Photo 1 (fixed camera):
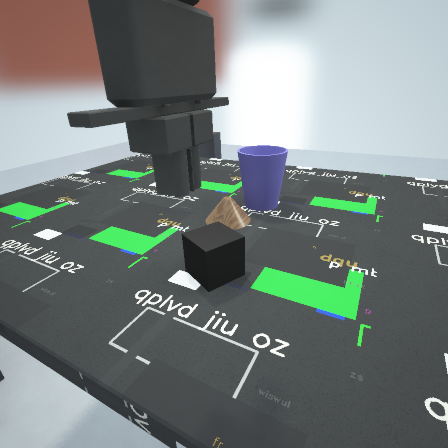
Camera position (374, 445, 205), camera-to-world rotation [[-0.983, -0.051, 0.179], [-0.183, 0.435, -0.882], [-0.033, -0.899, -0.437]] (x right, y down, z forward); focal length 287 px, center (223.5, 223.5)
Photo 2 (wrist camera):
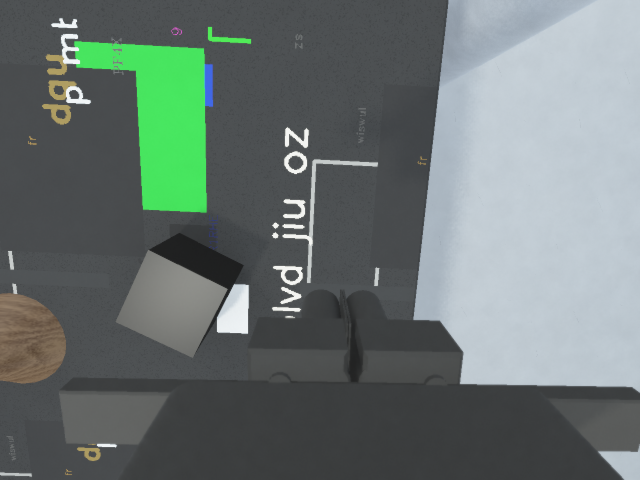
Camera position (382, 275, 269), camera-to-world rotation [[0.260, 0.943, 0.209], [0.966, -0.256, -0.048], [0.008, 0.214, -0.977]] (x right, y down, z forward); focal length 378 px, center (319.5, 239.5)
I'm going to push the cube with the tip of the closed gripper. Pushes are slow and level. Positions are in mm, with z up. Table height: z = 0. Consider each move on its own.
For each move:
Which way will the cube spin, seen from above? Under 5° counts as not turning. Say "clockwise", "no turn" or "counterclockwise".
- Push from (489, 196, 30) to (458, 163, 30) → clockwise
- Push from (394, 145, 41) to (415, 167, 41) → clockwise
